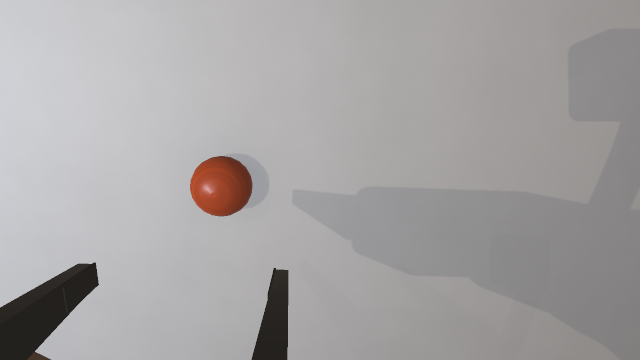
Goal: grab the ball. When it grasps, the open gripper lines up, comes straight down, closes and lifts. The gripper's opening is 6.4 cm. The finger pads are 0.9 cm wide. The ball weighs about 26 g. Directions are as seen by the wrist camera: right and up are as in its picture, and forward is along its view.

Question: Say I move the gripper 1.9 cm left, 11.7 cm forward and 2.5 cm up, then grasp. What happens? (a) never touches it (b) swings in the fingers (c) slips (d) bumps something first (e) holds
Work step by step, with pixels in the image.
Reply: Open fingertips: [172, 193] and [267, 196]
Their height above the table: 4.0 cm
Way in: clear.
The fingers overlap it by 0.3 cm from their tips.
They meet a corner or a slope.
That's too steep for friction to hold.
Answer: c

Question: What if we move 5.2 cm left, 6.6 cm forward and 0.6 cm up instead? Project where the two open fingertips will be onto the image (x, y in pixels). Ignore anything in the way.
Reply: [73, 232] and [192, 236]
